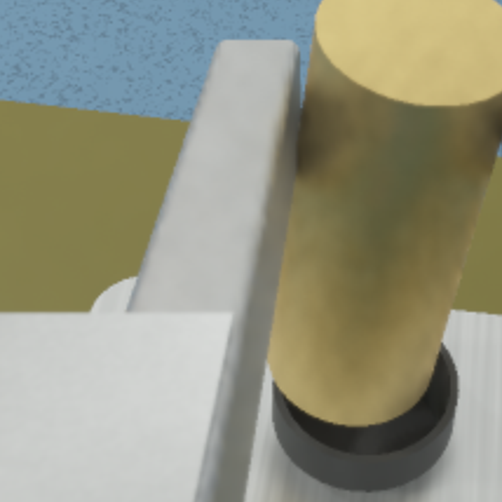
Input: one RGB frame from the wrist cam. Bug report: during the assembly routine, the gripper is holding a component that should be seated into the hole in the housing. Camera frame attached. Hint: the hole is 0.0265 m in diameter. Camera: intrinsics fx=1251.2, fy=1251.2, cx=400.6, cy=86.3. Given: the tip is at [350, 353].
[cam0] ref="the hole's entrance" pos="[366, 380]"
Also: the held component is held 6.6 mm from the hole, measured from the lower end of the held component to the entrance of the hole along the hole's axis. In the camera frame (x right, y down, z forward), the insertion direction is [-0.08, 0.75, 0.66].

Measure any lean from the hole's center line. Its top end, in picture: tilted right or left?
right
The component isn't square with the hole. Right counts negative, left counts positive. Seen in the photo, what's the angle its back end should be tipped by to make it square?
5°
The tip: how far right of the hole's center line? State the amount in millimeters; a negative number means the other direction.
-2.8
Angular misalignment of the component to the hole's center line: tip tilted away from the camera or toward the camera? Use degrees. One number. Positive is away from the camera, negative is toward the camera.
0
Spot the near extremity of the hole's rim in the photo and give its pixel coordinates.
[359, 454]
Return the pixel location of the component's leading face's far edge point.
[356, 288]
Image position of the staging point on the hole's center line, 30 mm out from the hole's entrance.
[379, 252]
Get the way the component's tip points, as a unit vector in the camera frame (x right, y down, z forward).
[-0.16, 0.75, 0.65]
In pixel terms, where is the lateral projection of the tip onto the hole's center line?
[369, 354]
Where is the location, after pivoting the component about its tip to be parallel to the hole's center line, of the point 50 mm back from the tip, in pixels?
[371, 110]
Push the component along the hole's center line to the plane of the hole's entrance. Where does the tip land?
[348, 379]
